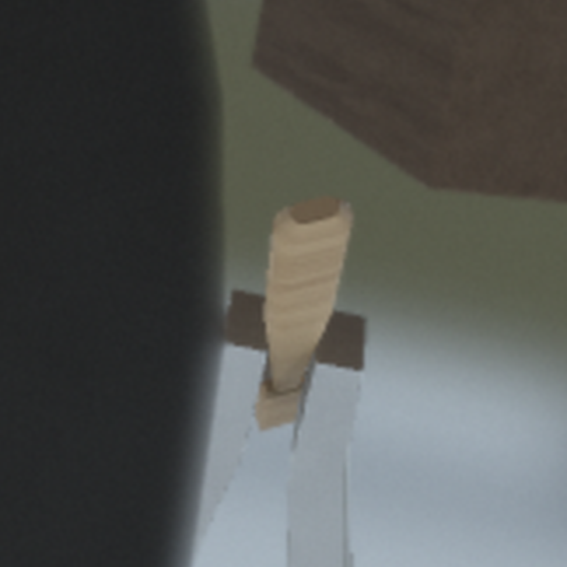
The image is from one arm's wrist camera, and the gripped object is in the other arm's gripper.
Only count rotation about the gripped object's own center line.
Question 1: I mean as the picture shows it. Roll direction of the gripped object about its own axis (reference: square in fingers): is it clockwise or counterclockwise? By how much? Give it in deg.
counterclockwise, 27 deg
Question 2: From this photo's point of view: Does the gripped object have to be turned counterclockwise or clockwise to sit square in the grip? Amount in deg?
clockwise, 27 deg
